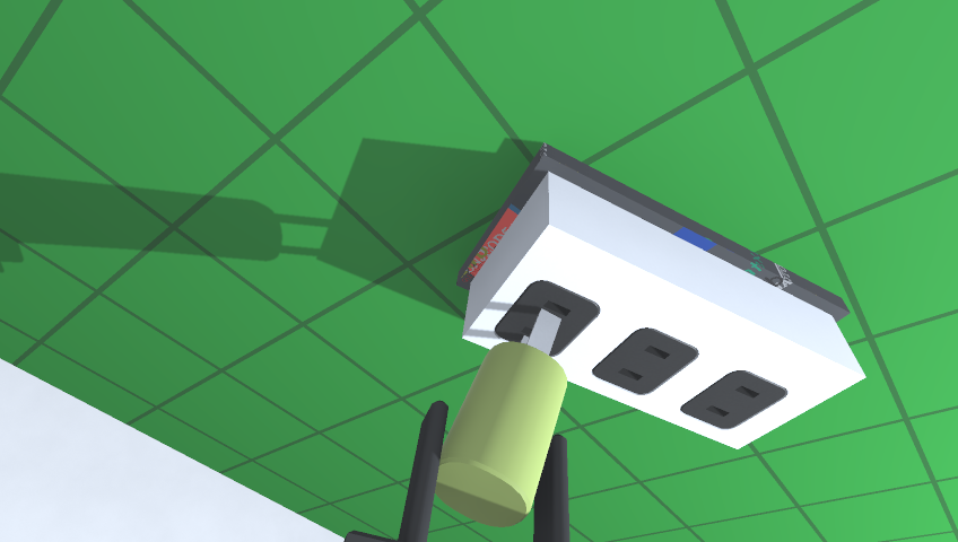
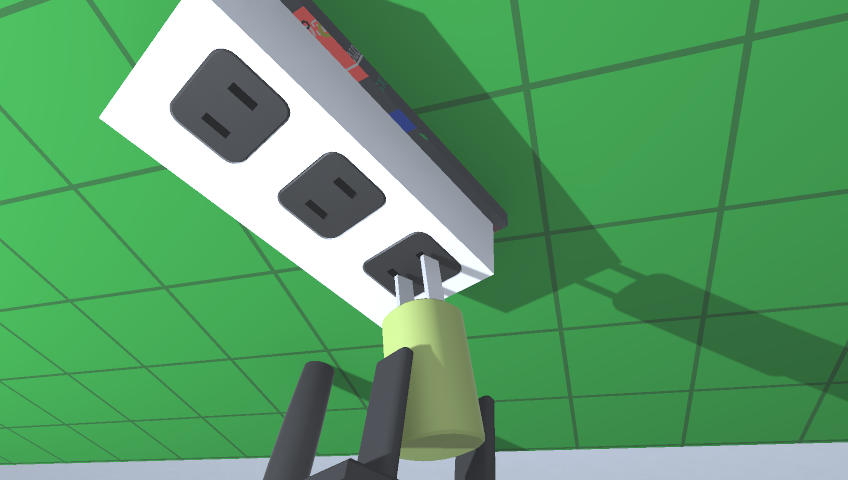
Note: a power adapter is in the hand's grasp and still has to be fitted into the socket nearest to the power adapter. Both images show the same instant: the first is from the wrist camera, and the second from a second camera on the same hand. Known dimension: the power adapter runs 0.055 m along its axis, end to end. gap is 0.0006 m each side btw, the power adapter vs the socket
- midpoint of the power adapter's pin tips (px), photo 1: (541, 328)
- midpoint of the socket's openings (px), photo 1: (545, 321)
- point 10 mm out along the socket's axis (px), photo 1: (545, 348)
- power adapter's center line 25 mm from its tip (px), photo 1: (517, 392)
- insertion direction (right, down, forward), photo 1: [0.10, -0.66, 0.74]
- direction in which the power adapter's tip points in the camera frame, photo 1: [0.34, -0.57, 0.75]
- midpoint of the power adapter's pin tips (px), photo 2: (415, 268)
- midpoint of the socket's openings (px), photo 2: (411, 268)
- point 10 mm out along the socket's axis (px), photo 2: (407, 291)
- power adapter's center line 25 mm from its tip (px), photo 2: (424, 338)
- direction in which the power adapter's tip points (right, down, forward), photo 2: [-0.11, -0.77, 0.63]
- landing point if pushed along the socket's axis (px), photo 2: (416, 265)
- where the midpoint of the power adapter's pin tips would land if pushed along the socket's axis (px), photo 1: (541, 325)
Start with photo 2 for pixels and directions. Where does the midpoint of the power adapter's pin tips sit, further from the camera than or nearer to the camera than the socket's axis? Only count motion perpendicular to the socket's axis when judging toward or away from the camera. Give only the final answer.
nearer
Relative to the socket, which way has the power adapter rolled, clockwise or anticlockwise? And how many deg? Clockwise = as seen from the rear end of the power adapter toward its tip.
7° anticlockwise
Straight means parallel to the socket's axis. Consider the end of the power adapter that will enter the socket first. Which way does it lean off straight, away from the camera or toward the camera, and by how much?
Toward the camera, 8°
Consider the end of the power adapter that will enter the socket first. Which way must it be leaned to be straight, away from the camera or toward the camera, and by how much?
Away from the camera, 8°
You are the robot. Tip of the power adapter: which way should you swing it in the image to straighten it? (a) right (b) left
a
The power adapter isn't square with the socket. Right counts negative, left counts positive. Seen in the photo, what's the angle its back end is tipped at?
-13°
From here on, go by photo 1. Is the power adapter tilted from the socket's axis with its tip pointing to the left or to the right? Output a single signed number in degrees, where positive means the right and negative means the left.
14
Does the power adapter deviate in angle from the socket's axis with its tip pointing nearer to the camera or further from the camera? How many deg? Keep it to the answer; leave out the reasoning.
5° further
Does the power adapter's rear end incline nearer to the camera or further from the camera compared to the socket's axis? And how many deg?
5° nearer
